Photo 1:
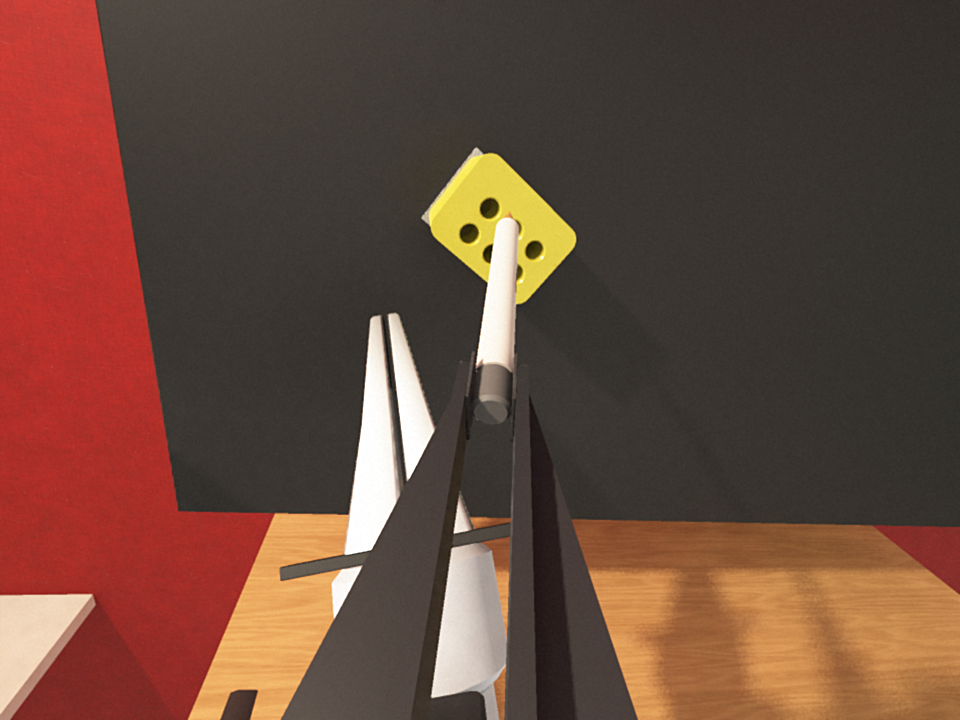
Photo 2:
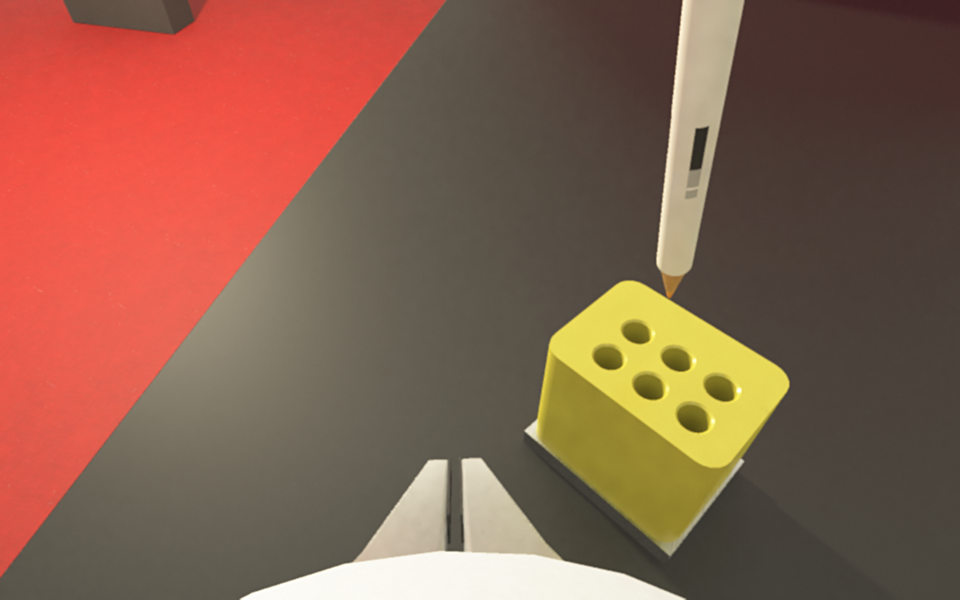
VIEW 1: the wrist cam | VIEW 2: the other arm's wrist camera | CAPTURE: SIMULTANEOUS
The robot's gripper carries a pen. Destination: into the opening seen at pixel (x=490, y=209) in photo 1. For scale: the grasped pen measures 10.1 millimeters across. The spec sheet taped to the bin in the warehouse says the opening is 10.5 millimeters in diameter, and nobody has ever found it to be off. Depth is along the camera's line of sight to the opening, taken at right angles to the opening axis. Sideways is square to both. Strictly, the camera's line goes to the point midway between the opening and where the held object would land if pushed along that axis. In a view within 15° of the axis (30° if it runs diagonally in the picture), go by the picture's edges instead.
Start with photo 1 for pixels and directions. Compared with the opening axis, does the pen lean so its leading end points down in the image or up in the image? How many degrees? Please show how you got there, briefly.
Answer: Leading end at (508, 212)
50 mm back along its center line: (504, 257)
If it were straight, that would be at (532, 224)
The difference has a component of 33.3 px down in the image
At about 2.65 px/mm, that's 33.3 / 2.65 = 12.6 mm
Its rear end leans asin(12.6 / 50) = 15° that way, so its leading end points up in the image
=> 15° up
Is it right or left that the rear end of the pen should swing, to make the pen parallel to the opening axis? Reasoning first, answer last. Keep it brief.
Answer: Leading end at (508, 212)
50 mm back along its center line: (504, 257)
If it were straight, that would be at (532, 224)
The difference has a component of 25.4 px left
At about 2.52 px/mm, that's 25.4 / 2.52 = 10.1 mm
Its rear end leans asin(10.1 / 50) = 12° that way, so its leading end points right
=> Right
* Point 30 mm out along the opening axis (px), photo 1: (499, 214)
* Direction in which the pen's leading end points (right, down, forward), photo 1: [0.07, -0.63, 0.77]
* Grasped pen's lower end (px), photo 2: (669, 296)
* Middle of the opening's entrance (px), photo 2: (637, 331)
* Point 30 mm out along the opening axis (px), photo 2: (657, 269)
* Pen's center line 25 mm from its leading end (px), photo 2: (675, 254)
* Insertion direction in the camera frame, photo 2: [-0.02, 0.70, 0.72]
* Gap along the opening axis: 18.4 mm
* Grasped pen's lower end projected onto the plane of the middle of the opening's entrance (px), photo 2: (656, 333)
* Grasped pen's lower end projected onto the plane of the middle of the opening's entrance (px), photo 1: (502, 209)
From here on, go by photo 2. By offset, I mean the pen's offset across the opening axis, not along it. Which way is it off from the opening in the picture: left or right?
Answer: Right
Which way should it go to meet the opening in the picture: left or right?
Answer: Left
